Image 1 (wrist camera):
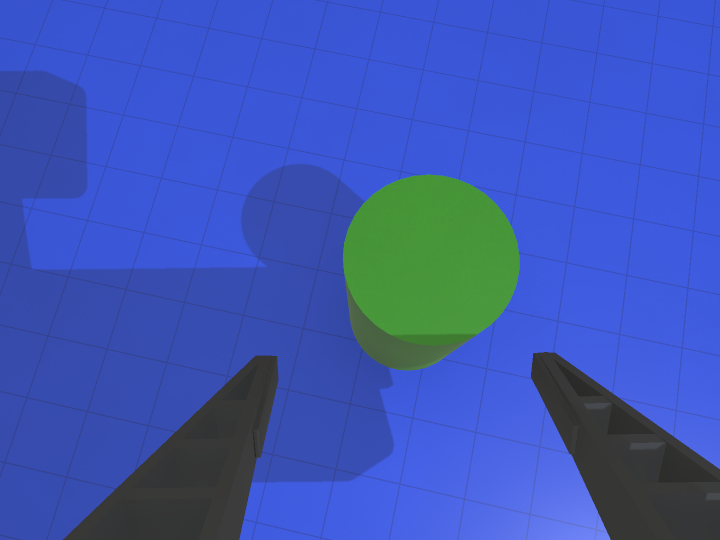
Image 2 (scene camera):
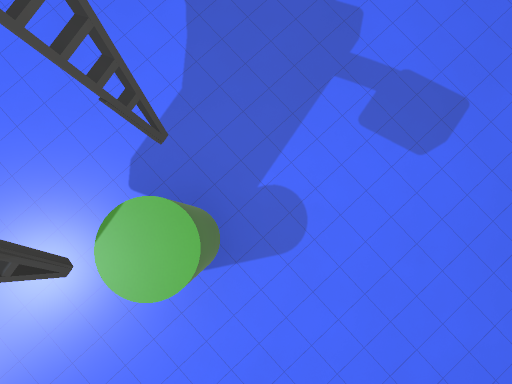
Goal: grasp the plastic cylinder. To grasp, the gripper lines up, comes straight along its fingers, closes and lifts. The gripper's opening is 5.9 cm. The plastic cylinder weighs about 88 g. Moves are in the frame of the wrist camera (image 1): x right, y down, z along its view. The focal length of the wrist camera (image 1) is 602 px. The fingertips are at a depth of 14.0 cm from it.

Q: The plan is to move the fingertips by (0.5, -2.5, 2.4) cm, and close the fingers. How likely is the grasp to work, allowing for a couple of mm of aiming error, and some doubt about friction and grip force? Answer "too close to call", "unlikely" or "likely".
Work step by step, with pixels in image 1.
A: Open fingertips: (308, 261) and (525, 259)
Their height above the table: 5.1 cm
Way in: clear.
The fingers overlap it by 3.4 cm from their tips.
Width at the pads: 3.9 cm
Once gripped, the pads press on it head-on.
Weight: about 88 g
Center of mass: (416, 291)
The pads can hold that.
Answer: likely

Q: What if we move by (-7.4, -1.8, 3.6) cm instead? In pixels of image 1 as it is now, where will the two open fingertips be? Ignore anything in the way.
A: (43, 287) and (244, 285)

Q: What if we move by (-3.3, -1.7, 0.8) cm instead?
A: (149, 292) and (389, 289)

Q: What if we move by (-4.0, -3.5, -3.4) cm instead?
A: (23, 201) and (359, 197)

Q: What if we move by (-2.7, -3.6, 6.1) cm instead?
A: (222, 230) and (400, 228)

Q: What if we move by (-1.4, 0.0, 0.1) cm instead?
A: (218, 366) and (470, 364)

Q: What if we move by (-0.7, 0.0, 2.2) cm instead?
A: (263, 353) and (481, 351)

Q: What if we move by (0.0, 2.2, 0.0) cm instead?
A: (278, 462) and (531, 459)

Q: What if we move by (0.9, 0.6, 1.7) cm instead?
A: (323, 381) and (549, 379)
